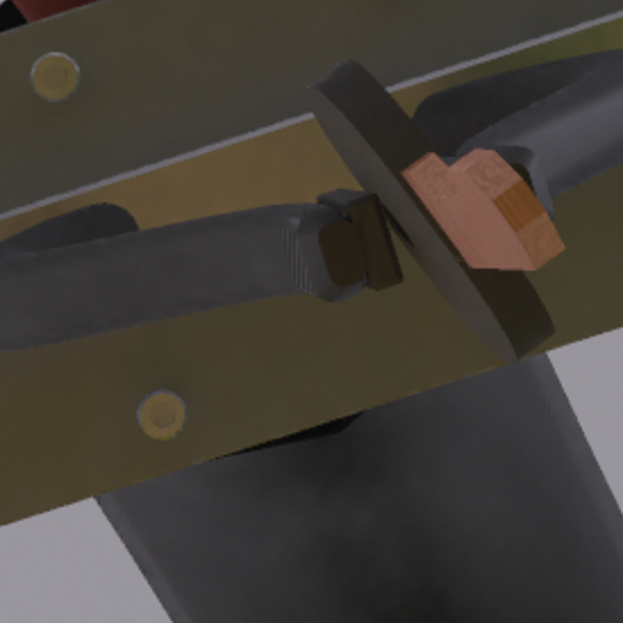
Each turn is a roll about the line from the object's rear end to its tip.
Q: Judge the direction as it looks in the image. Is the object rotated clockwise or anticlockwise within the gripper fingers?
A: anticlockwise
